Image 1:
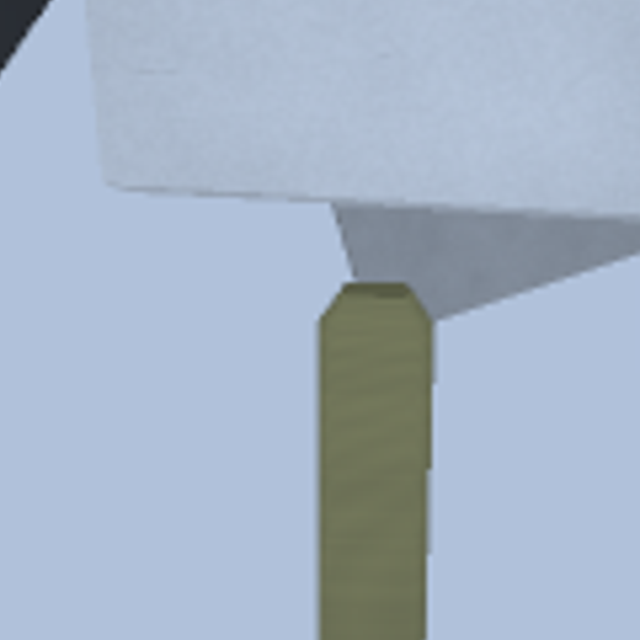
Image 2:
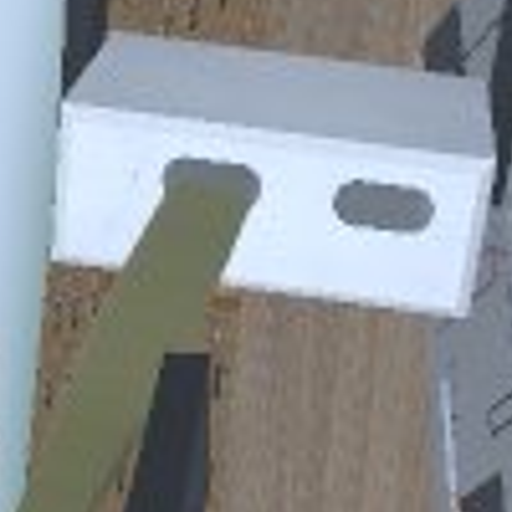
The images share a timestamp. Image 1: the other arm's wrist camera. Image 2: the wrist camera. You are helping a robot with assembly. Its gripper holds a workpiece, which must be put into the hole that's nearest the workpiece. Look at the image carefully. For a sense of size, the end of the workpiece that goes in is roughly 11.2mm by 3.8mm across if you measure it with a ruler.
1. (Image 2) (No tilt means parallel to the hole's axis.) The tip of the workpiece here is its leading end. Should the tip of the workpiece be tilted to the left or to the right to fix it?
The tip should be tilted to the left.

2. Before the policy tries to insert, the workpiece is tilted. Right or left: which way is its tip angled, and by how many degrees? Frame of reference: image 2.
Right, 2 degrees

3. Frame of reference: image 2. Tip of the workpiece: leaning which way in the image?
Right

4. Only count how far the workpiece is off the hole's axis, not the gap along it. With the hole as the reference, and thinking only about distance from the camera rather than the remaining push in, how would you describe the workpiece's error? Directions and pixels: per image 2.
Closer to the camera than the target

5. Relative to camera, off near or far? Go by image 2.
Near

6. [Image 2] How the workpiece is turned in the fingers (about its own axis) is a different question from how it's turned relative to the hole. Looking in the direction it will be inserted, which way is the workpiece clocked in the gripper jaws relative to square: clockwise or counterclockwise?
Clockwise

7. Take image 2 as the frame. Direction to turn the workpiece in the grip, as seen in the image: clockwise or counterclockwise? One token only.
counterclockwise

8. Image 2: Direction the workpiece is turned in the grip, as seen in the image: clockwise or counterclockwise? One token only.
clockwise
